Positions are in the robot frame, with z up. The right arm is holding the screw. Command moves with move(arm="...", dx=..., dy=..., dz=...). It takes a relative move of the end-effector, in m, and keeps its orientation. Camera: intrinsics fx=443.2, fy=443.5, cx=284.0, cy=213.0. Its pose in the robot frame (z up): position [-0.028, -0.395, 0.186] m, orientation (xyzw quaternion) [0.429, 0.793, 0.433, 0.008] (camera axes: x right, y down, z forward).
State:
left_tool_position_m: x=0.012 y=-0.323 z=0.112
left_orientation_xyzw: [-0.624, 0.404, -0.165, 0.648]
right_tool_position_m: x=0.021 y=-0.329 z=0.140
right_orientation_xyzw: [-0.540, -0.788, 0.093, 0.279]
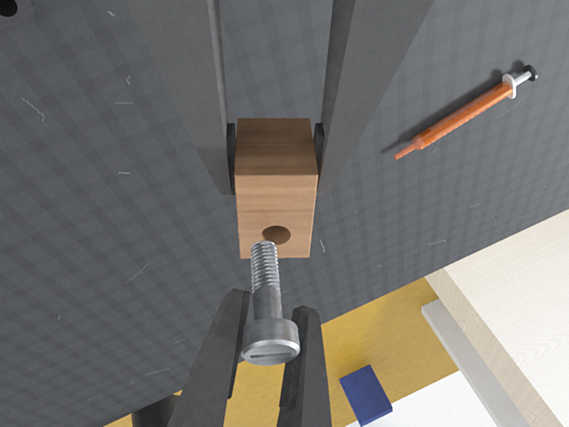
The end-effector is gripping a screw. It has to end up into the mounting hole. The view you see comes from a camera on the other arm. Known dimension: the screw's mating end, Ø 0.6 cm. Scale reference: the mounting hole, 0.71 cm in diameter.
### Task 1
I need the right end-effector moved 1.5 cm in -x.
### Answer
move(arm="right", dx=-0.015, dy=0.000, dz=0.000)
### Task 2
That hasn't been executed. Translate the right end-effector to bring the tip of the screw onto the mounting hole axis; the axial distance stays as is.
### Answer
move(arm="right", dx=-0.001, dy=0.003, dz=0.001)
